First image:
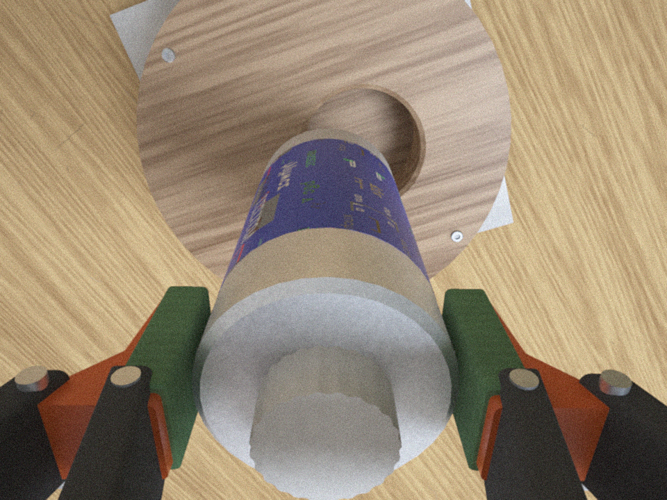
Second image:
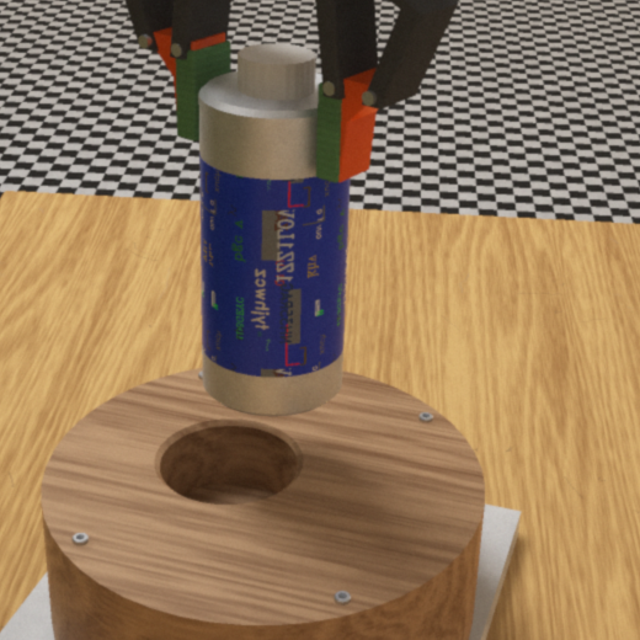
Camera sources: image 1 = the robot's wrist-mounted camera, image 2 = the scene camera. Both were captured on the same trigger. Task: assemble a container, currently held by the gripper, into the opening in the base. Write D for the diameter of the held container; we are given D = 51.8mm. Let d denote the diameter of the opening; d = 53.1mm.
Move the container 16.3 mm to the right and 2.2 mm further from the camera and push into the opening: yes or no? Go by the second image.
No. That move goes the wrong way. Tilt the container's rear end 3 degrees nearer to the camera, pivoting on its leading end. Shift the container 16.3 mm to the left and 2.2 mm further from the camera. Then slide it straight in.

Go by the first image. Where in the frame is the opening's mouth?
(361, 150)

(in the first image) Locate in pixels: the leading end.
(328, 193)

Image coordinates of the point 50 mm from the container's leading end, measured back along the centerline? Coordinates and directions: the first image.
(327, 250)

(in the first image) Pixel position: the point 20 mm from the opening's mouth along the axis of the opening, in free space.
(363, 162)

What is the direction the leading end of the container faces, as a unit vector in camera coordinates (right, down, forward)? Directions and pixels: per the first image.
[-0.01, -0.45, 0.89]

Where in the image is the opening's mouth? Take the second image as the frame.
(229, 459)

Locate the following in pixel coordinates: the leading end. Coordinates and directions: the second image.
(272, 383)

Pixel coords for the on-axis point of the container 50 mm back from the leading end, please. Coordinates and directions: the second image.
(274, 260)

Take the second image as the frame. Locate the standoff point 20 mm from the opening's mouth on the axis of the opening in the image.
(228, 416)

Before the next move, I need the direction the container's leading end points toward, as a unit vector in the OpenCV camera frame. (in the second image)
[-0.04, 0.90, 0.44]

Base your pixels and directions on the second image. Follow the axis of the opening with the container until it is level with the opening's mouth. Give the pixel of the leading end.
(271, 462)

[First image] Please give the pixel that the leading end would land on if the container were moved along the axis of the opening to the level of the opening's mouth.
(330, 169)
